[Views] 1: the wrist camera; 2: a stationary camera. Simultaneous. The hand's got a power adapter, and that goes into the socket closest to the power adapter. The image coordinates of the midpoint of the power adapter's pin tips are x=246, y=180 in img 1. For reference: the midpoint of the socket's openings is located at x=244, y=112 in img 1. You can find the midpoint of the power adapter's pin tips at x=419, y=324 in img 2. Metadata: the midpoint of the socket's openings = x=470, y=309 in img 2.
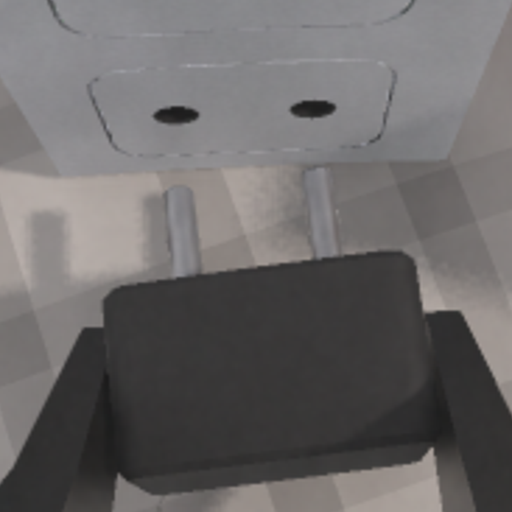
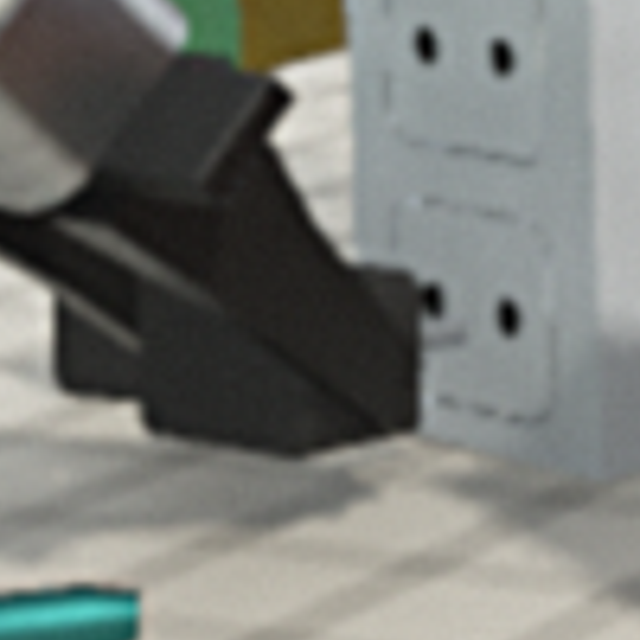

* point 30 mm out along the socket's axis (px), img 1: x=252, y=322
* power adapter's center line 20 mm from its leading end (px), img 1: x=264, y=320
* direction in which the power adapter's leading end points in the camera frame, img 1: [-0.11, -0.98, 0.17]
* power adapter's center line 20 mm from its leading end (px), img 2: x=320, y=344
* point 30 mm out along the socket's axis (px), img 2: x=314, y=346
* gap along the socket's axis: 10 mm
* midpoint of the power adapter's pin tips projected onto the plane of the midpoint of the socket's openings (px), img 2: x=469, y=311
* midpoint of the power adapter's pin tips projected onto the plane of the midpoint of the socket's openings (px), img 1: x=243, y=113
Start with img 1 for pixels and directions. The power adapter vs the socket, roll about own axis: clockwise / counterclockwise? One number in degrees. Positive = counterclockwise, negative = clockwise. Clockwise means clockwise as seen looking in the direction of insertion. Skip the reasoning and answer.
2
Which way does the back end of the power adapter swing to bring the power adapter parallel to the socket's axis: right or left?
left
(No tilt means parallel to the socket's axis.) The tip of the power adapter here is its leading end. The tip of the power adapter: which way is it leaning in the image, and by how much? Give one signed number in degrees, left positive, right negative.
5°
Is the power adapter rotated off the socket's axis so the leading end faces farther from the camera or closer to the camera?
farther
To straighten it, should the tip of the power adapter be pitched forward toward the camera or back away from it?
The tip should be pitched forward toward the camera.
